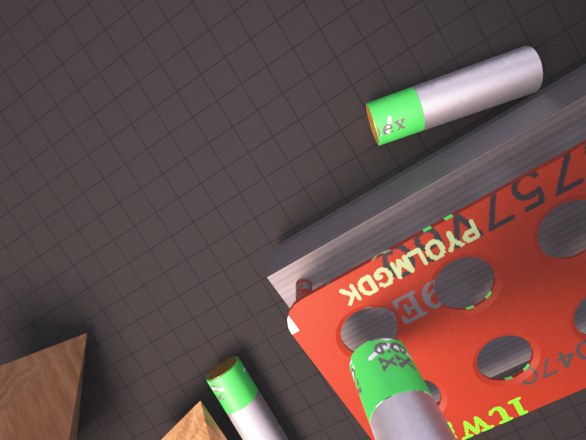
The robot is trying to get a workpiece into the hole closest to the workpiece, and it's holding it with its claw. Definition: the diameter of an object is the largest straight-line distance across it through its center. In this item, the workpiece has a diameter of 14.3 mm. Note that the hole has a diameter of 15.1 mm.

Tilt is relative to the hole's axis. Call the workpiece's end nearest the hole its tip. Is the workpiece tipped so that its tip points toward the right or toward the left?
Its tip points toward the left.

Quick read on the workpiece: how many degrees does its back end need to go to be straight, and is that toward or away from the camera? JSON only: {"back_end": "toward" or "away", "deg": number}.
{"back_end": "toward", "deg": 10}
